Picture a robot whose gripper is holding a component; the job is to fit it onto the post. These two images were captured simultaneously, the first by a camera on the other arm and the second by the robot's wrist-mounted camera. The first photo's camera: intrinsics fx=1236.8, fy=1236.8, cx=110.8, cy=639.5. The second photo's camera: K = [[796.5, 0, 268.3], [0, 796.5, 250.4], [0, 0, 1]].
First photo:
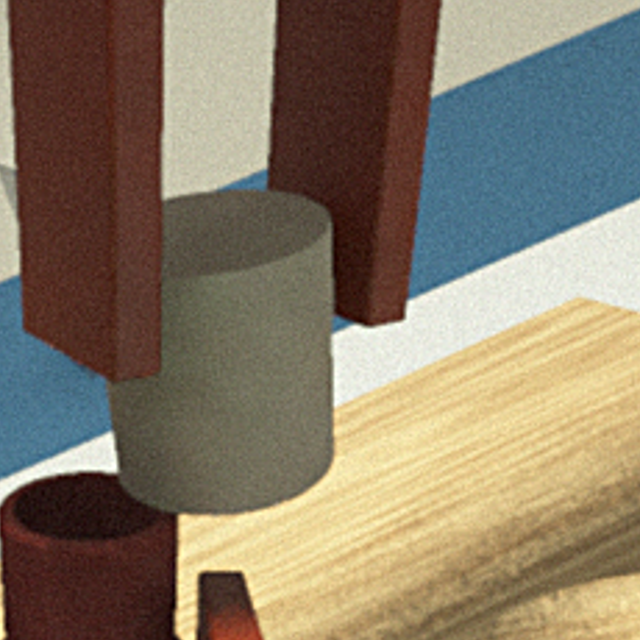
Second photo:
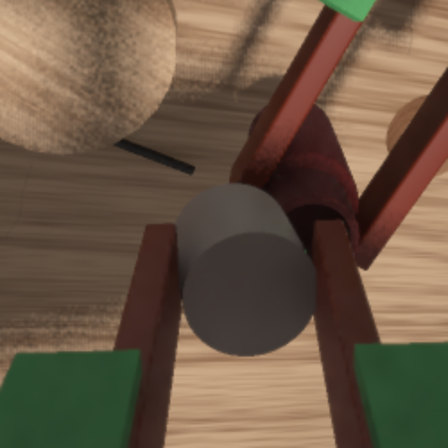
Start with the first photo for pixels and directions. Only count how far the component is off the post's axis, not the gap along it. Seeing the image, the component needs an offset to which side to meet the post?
The left

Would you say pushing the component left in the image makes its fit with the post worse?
No

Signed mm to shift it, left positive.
15.7 mm

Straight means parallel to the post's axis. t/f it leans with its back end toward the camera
true

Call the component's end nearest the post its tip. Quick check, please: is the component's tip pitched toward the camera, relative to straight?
No

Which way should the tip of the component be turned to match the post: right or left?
Left

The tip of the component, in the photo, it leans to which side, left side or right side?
right

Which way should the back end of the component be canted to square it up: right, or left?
It should be canted right.

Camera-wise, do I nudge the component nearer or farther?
nearer

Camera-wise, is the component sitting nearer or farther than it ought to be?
farther

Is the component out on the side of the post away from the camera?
Yes
